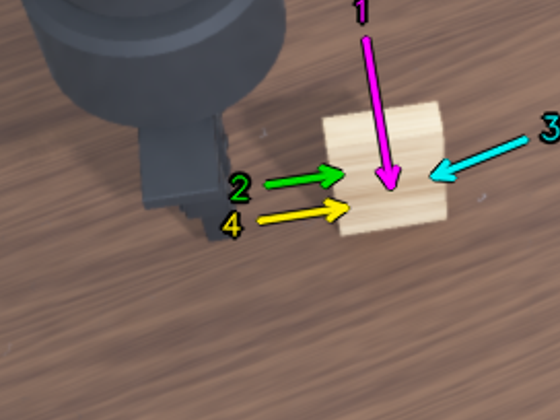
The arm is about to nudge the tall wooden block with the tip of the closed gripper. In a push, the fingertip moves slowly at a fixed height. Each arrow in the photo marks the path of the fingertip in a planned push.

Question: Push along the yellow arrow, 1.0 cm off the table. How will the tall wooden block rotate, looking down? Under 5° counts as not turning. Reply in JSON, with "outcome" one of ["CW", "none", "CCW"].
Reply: {"outcome": "none"}
